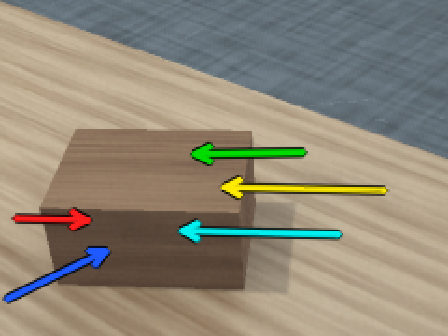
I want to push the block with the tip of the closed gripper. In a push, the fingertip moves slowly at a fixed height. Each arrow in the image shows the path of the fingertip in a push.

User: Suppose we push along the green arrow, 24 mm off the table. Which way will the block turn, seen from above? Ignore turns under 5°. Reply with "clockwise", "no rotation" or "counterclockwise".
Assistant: counterclockwise
